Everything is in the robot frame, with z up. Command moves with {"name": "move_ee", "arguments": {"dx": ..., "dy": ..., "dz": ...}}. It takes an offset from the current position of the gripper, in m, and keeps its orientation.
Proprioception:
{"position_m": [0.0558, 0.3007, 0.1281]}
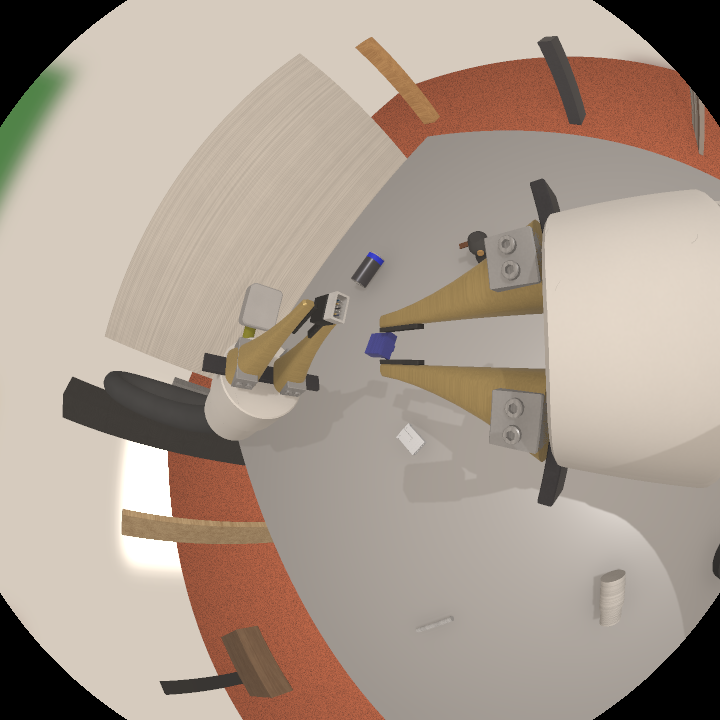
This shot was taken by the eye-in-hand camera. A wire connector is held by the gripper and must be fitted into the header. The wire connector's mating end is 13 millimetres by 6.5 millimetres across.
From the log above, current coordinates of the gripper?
[0.0558, 0.3007, 0.1281]
